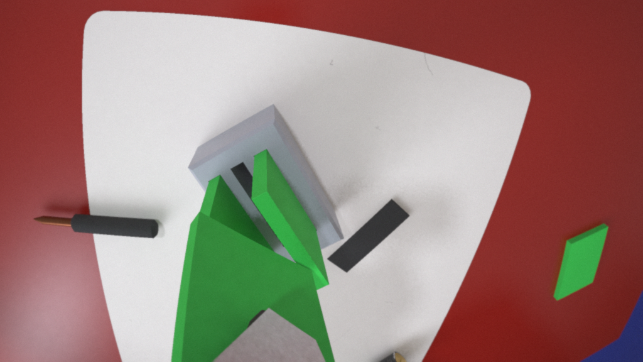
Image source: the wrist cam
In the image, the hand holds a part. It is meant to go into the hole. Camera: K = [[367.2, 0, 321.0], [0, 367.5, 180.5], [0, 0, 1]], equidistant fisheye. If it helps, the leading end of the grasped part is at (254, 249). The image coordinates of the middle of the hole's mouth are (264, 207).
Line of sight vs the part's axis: 40 deg
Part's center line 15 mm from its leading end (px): (256, 278)
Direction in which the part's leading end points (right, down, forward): [-0.19, -0.48, 0.86]
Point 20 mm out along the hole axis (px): (264, 229)
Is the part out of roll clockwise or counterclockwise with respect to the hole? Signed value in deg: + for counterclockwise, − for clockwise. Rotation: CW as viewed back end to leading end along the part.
+23
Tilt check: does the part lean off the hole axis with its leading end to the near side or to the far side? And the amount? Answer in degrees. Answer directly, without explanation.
Near side, 4 deg
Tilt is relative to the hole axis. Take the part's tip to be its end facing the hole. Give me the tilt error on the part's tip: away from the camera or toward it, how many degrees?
Toward the camera, 4°
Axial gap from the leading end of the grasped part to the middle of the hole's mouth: 45.1 mm
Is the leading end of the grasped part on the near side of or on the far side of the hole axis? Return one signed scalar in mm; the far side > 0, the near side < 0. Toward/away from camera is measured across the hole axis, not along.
-7.6
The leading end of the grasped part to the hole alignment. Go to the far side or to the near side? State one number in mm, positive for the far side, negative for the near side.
+7.6
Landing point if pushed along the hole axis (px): (256, 192)
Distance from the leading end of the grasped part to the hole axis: 8.6 mm
